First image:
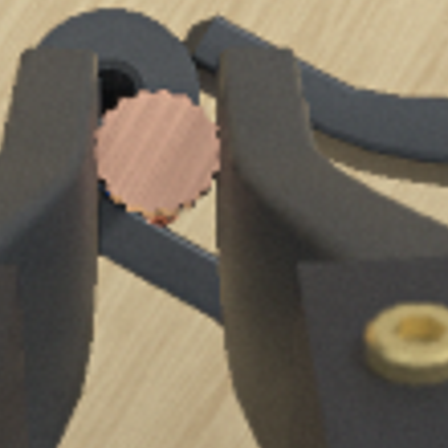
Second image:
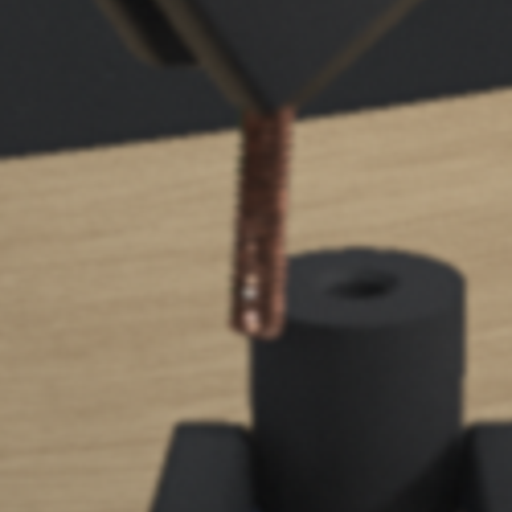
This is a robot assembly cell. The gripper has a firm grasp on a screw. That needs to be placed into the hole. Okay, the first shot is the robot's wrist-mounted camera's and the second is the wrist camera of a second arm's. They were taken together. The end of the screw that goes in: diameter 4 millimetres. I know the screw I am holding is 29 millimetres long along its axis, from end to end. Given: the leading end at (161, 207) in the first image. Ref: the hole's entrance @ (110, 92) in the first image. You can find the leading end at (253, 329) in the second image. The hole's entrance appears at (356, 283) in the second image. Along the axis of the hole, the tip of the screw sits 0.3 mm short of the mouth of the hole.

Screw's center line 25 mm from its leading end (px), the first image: (157, 159)
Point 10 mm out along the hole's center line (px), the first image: (106, 77)
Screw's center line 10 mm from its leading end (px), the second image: (262, 193)
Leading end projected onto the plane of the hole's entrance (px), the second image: (253, 333)
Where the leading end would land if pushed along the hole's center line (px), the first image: (161, 207)
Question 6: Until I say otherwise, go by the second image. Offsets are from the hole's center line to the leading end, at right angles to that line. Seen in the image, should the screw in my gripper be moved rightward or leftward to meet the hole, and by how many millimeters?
Rightward, 7.6 mm
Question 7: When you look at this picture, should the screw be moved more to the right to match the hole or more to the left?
right
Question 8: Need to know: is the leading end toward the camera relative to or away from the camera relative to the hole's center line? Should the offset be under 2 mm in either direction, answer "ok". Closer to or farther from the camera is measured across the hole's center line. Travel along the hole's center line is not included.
Toward
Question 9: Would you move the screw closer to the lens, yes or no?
No
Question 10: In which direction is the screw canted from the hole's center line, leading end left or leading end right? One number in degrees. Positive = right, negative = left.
-4
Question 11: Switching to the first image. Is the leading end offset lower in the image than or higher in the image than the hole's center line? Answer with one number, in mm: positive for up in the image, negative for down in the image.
-11.3
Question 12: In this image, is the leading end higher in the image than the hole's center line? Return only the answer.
No
